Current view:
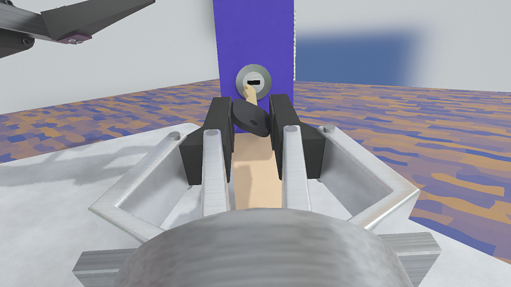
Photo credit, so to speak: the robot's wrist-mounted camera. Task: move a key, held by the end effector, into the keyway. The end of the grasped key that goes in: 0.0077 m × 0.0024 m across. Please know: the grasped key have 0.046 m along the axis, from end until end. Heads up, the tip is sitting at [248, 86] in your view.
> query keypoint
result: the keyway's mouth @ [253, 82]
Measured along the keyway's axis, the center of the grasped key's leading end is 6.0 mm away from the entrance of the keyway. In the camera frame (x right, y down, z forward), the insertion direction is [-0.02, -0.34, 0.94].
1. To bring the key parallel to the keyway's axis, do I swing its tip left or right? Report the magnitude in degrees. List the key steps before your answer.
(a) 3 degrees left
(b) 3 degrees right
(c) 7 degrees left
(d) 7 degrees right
Tip at [248, 86]
30 mm back along its center line: [251, 112]
If it were straight, that would be at [248, 95]
The difference has a component of 2.7 px right
At about 1.92 px/mm, that's 2.7 / 1.92 = 1.4 mm
Its tail end leans asin(1.4 / 30) = 3° that way, so its tip points left
So: b
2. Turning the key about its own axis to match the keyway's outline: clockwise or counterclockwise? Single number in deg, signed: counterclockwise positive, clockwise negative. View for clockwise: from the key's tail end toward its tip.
31
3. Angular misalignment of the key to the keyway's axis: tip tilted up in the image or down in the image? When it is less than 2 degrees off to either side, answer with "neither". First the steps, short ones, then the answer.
Tip at [248, 86]
30 mm back along its center line: [251, 112]
If it were straight, that would be at [248, 95]
The difference has a component of 18.3 px down in the image
At about 1.89 px/mm, that's 18.3 / 1.89 = 9.7 mm
Its tail end leans asin(9.7 / 30) = 19° that way, so its tip points up in the image
So: up
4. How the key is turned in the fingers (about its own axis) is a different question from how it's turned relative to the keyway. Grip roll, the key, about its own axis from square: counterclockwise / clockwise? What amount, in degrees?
clockwise, 31 degrees
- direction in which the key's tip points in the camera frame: [-0.06, -0.63, 0.78]
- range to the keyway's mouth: 17.1 cm
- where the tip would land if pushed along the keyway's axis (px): [248, 85]
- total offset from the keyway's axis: 3.6 mm
